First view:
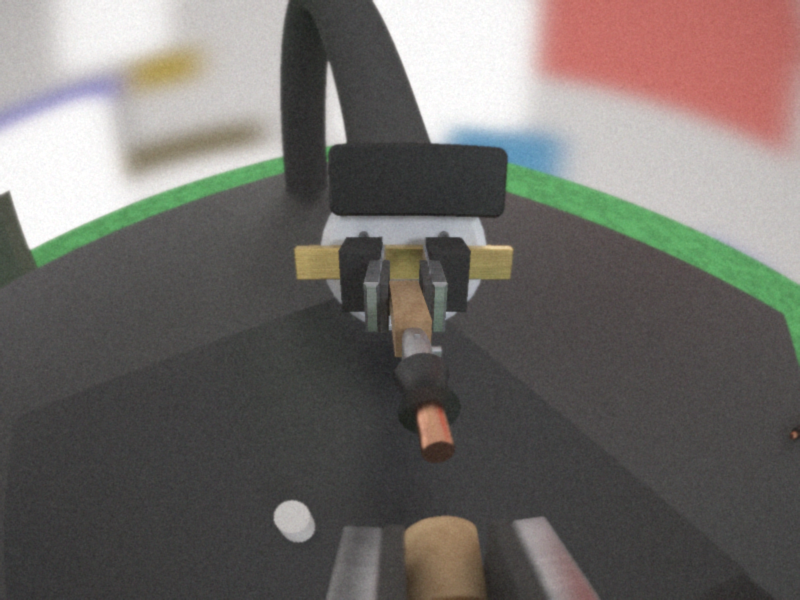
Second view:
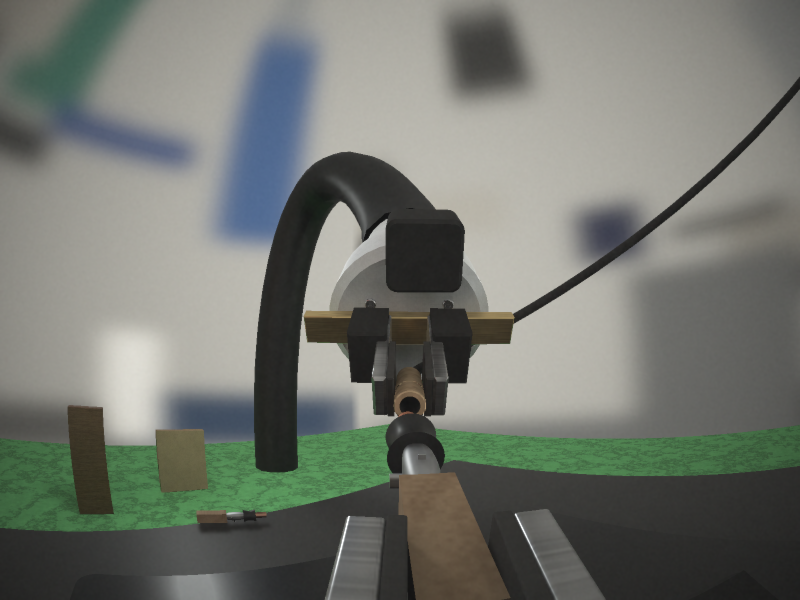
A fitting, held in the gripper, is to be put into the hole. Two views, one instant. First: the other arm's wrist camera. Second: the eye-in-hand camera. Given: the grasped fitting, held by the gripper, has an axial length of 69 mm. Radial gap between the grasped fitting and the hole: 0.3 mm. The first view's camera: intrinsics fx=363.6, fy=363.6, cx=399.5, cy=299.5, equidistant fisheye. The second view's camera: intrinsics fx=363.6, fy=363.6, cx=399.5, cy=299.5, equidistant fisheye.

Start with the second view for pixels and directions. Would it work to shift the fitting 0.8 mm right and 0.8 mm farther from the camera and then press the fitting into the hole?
Not yet. Tilt the fitting's rear end 4° left, pivoting on its leading end. Then make that move, and slide it straight in.
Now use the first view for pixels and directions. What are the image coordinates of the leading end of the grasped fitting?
(438, 452)
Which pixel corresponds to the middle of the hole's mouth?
(440, 533)
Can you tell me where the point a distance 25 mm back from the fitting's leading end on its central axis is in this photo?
(420, 371)
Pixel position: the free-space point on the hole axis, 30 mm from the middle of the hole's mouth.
(428, 403)
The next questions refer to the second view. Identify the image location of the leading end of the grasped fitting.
(407, 421)
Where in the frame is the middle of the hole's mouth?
(409, 406)
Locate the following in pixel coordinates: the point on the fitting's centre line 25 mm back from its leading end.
(417, 462)
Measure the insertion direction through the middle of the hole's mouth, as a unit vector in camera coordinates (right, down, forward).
[0.02, -0.03, 1.00]
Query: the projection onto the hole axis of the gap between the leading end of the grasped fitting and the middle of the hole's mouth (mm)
15.7
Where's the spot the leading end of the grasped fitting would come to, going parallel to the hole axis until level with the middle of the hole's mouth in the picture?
(407, 403)
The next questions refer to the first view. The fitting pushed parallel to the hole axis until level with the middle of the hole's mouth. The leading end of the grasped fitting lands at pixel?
(446, 530)
